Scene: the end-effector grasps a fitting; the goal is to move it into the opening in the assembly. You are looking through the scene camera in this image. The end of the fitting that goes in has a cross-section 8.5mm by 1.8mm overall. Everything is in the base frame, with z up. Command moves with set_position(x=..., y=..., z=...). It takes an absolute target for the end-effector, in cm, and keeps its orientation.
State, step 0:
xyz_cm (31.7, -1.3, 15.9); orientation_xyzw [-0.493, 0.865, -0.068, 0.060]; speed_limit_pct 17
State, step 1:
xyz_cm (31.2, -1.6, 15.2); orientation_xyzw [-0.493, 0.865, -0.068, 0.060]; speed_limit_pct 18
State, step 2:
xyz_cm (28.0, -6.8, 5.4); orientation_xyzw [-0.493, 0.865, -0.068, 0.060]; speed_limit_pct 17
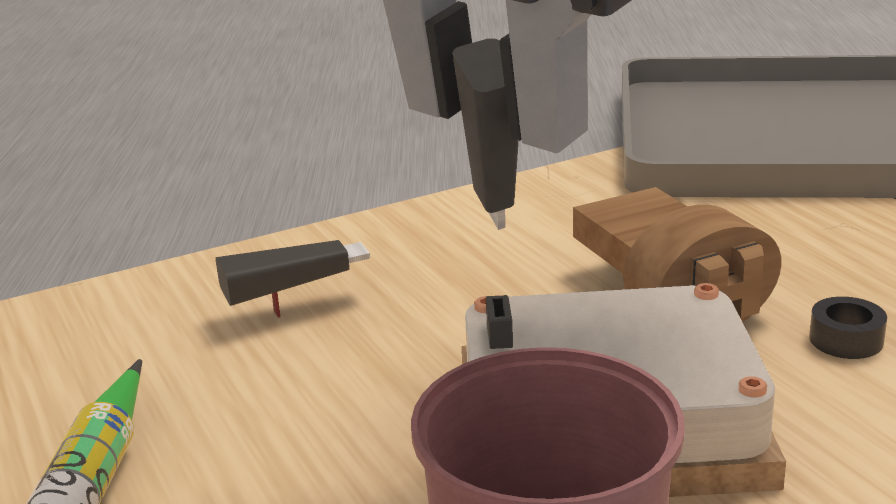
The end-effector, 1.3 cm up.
set_position(x=28.0, y=-6.8, z=6.7)

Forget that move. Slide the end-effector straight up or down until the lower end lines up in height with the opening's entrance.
set_position(x=28.0, y=-6.8, z=2.7)
